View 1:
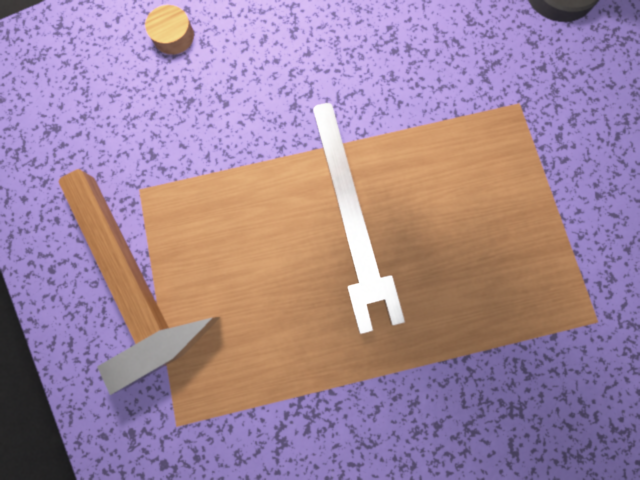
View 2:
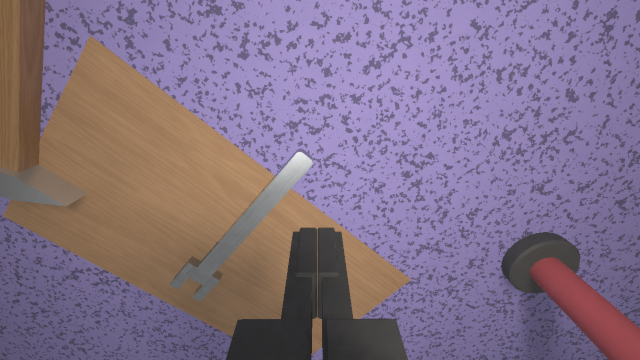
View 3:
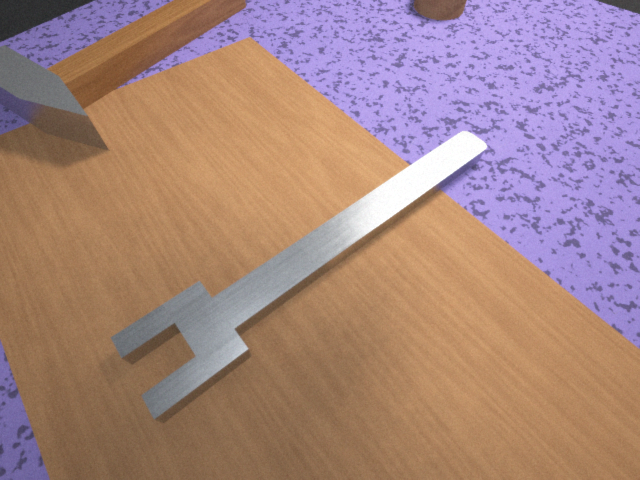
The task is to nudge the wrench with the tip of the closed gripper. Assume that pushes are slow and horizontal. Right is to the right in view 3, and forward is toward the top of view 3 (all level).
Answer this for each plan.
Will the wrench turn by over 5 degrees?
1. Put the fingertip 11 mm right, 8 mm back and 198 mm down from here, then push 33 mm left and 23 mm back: No
